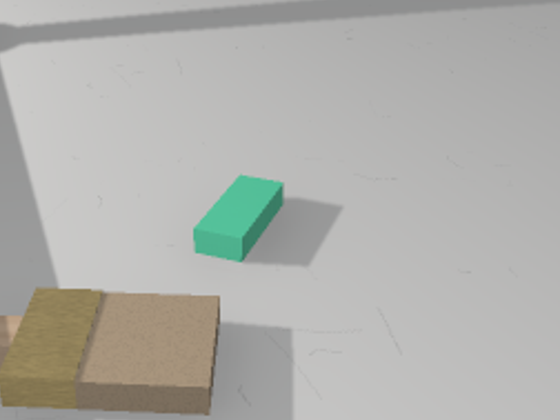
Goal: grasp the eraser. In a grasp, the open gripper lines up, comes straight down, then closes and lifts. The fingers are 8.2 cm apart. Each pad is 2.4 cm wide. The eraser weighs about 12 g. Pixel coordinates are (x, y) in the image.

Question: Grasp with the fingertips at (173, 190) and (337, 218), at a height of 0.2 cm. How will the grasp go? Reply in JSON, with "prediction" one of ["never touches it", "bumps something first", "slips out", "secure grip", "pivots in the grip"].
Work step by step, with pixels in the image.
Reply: Way in: clear.
The fingers overlap it by 1.0 cm from their tips.
Width at the pads: 2.2 cm
Once gripped, the pads press on it head-on.
Weight: about 12 g
Center of mass: (240, 216), 2.0 cm horizontally from the middle of where it's gripped
The pads can hold that.
Answer: {"prediction": "secure grip"}
